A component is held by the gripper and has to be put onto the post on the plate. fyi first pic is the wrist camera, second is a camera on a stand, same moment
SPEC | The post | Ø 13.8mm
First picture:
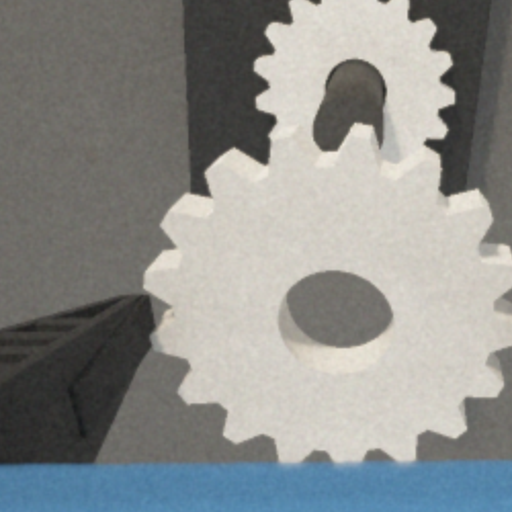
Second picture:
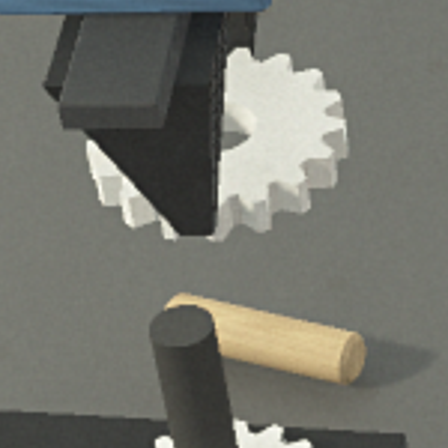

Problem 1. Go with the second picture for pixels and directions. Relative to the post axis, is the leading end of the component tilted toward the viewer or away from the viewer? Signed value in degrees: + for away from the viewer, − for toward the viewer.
2.7
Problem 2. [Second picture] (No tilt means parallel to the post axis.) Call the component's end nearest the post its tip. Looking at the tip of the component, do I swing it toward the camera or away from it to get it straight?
Toward
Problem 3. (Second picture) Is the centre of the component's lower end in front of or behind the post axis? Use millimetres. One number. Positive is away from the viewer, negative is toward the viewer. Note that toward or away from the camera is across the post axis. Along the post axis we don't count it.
-4
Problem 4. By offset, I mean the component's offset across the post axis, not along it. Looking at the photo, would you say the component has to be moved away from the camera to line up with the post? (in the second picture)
Yes
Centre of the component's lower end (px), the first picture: (341, 300)
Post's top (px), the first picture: (348, 133)
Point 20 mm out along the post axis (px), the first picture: (343, 157)
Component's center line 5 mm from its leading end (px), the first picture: (338, 315)
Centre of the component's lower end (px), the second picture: (221, 156)
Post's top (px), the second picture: (181, 325)
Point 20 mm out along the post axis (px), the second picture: (166, 252)
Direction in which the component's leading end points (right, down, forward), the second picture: [0.03, 0.74, 0.67]
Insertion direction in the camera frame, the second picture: [0.03, 0.77, 0.63]
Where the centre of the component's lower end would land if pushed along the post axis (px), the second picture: (251, 324)
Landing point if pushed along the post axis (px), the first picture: (351, 208)
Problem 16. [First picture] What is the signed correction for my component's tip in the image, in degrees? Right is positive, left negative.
-2.7°
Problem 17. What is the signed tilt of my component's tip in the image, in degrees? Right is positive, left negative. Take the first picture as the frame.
2.7°
